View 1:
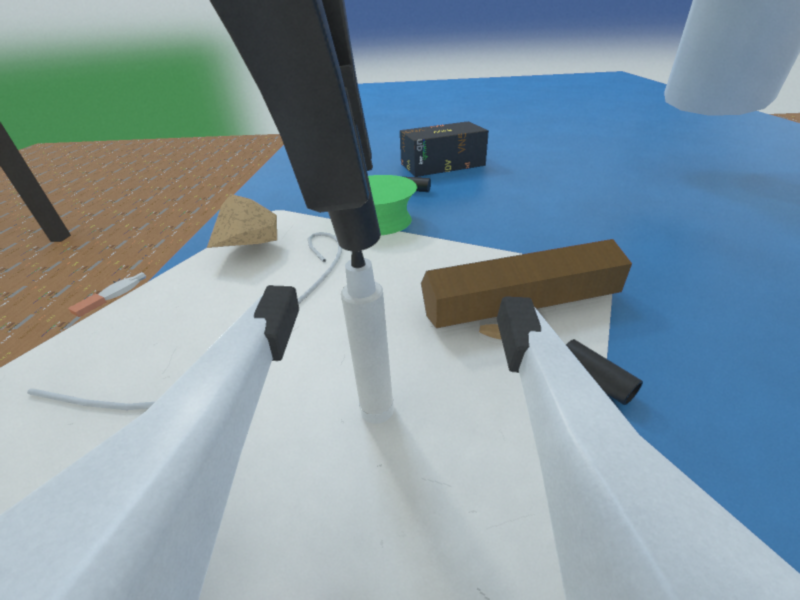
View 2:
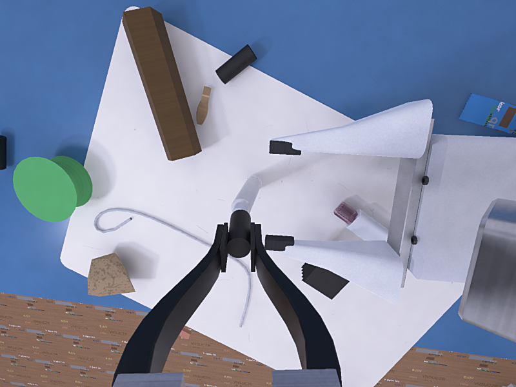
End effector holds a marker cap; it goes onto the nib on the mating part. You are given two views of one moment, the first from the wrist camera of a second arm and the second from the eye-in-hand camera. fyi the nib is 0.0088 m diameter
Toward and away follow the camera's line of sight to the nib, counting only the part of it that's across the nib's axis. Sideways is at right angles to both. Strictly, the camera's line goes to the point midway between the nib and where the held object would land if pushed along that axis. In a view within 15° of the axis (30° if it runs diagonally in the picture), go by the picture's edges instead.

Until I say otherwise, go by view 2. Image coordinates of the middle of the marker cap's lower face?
(240, 218)
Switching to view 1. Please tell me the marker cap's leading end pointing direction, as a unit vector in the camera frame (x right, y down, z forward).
[0.14, 0.69, 0.71]
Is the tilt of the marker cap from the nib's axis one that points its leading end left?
no
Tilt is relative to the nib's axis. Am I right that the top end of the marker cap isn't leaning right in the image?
Yes
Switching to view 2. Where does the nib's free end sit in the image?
(235, 217)
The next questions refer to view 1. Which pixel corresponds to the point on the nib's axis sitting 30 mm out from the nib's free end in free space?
(341, 135)
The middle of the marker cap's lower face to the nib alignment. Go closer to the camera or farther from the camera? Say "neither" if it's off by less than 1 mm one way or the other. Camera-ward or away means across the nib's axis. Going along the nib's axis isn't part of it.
farther
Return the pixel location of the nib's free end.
(356, 246)
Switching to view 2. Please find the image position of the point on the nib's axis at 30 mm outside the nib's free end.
(223, 241)
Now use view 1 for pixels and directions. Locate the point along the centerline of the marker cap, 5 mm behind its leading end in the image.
(355, 223)
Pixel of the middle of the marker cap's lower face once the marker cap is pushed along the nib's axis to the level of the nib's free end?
(361, 252)
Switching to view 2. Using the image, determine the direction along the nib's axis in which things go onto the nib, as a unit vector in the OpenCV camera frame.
[0.13, -0.32, 0.94]
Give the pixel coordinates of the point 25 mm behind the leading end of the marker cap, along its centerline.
(239, 242)
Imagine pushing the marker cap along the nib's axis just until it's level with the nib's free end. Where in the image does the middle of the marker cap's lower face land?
(242, 215)
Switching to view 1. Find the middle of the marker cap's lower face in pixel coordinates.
(359, 238)
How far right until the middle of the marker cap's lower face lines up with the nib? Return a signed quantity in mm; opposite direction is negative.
-1.3
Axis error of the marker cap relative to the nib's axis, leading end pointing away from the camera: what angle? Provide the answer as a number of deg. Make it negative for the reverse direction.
8
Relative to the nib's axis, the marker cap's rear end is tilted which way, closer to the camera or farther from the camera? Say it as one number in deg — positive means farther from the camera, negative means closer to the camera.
-8
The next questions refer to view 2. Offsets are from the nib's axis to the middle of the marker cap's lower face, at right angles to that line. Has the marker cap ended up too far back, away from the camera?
No
